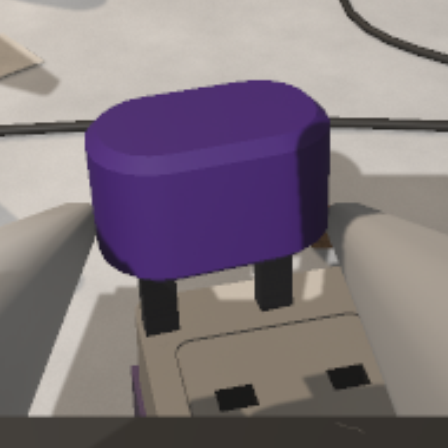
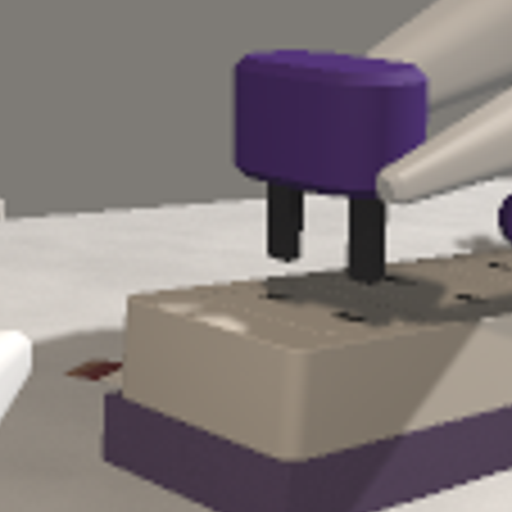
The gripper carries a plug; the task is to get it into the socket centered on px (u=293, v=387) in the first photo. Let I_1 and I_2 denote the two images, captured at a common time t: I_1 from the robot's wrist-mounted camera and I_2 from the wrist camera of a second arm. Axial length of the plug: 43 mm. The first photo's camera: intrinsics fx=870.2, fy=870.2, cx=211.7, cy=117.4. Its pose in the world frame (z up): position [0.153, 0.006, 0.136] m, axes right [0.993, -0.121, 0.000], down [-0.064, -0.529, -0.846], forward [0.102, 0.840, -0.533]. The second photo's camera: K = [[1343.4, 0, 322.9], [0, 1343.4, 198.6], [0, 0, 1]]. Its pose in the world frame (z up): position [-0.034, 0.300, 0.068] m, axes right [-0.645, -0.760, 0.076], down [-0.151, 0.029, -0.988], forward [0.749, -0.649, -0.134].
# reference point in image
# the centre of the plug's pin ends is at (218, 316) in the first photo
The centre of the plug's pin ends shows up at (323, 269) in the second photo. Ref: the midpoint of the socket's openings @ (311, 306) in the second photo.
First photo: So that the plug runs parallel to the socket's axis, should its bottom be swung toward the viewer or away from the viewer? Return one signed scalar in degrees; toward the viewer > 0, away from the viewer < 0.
-5
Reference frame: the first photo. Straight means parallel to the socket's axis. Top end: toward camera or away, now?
away
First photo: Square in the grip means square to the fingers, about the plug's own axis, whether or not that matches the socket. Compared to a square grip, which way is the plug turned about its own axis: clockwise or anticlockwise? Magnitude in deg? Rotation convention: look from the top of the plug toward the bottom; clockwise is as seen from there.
Anticlockwise, 15 deg
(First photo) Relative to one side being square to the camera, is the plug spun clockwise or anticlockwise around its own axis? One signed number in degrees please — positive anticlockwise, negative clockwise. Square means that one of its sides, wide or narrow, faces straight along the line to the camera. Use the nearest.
13
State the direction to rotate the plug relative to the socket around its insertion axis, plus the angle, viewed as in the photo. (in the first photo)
clockwise, 2°
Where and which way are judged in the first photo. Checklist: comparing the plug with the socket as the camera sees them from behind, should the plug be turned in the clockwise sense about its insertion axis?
Yes
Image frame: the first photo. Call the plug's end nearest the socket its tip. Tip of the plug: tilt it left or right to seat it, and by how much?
Left by 3°
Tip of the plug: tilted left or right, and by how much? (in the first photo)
Right by 3°
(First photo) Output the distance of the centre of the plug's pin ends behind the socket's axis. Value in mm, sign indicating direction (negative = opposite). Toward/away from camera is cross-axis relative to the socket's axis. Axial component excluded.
6.1
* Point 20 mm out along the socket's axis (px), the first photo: (298, 309)
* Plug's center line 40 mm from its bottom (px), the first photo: (207, 128)
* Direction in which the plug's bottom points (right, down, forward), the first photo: [0.05, 0.89, 0.46]
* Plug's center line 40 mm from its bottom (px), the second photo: (329, 73)
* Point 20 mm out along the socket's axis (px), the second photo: (318, 215)
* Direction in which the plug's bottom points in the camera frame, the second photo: [-0.03, 0.97, 0.22]
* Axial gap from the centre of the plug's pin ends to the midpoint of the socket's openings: 11.3 mm
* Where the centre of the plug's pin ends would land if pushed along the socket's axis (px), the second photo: (319, 324)
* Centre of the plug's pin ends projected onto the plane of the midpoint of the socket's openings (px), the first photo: (218, 358)
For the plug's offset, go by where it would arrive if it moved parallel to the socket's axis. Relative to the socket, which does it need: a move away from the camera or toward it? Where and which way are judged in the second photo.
away
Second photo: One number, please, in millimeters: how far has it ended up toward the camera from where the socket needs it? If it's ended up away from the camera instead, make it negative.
+15.7 mm
